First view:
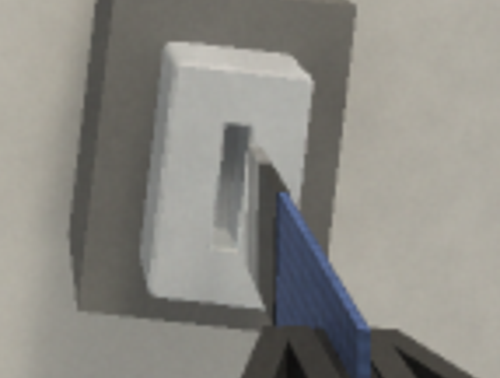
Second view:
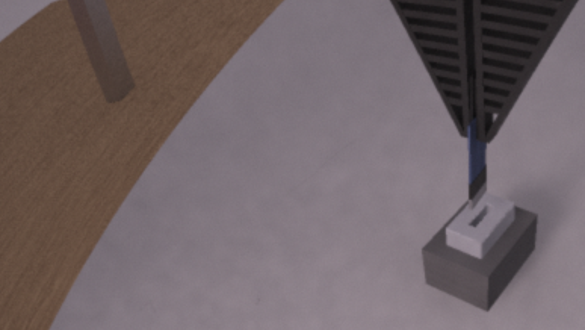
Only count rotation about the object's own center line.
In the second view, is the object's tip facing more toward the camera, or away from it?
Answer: away
